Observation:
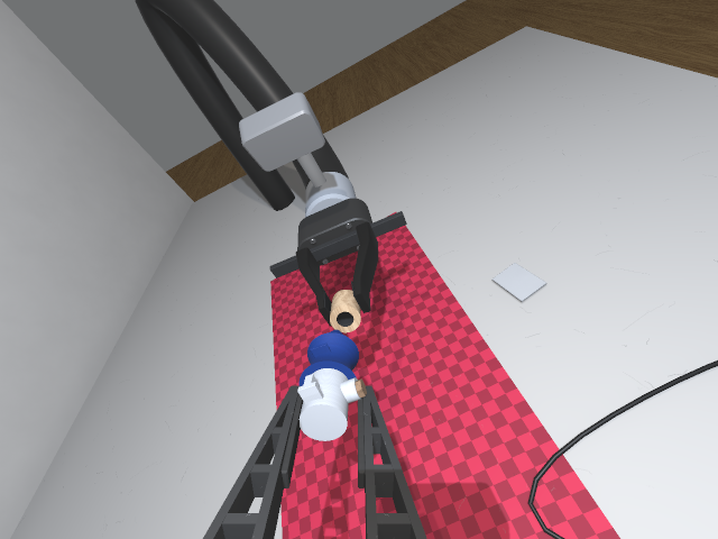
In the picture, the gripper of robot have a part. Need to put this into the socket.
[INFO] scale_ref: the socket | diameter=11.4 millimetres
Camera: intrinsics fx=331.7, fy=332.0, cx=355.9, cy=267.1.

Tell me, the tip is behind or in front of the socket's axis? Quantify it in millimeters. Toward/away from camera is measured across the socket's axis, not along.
In front, 4 mm
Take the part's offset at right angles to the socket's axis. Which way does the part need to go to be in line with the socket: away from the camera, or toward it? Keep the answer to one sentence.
It needs to go away from the camera.
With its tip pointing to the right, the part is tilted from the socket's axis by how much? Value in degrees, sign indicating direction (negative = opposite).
1
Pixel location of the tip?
(336, 333)
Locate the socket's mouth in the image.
(345, 319)
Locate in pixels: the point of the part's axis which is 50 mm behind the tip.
(327, 395)
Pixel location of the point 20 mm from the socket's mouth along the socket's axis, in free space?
(344, 336)
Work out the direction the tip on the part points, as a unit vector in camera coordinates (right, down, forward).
[0.03, -0.37, 0.93]
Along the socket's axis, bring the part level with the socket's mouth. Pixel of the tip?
(338, 312)
